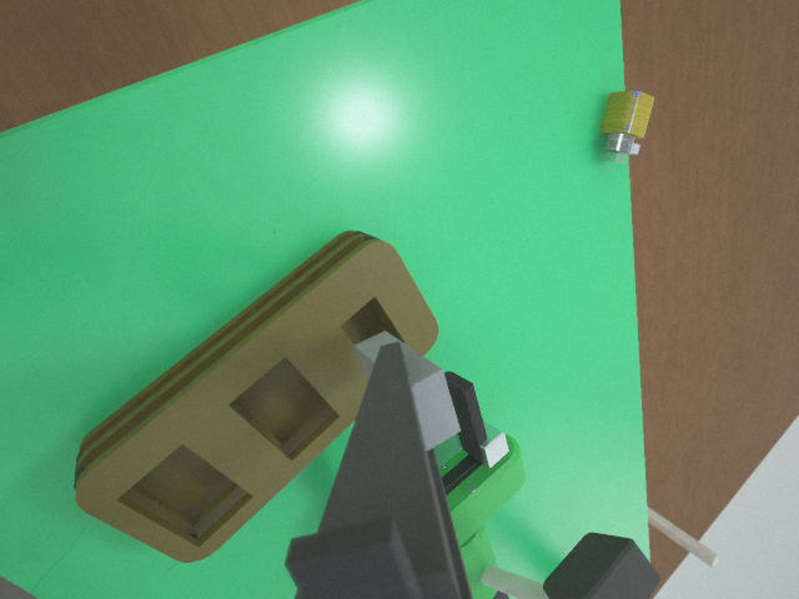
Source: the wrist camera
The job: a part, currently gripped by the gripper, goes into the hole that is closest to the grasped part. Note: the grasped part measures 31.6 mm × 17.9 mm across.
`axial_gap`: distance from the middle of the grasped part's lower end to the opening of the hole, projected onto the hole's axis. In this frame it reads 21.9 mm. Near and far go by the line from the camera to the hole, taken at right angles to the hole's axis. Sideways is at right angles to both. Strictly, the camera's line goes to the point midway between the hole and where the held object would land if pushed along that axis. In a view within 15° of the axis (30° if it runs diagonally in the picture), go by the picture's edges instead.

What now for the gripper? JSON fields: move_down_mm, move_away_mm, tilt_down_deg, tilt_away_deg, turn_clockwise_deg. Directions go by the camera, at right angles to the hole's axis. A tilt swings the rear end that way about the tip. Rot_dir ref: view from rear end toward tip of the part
{"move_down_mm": -11.0, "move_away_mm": 2.5, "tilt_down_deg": 0, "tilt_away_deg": 9, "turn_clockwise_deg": -16}
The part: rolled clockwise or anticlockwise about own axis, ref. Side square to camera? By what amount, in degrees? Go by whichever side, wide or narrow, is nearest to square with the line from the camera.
Clockwise, 26.3 deg
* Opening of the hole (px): [374, 334]
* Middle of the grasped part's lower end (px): [378, 363]
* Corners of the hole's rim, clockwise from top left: [340, 326], [375, 296], [405, 342], [374, 371]
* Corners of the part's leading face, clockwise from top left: [354, 345], [384, 330], [401, 381], [372, 396]
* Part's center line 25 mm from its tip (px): [399, 381]
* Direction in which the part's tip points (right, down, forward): [-0.43, -0.20, 0.88]
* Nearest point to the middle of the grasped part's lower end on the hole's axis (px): [394, 349]
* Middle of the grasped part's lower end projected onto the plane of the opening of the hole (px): [359, 347]
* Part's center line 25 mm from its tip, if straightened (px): [404, 385]
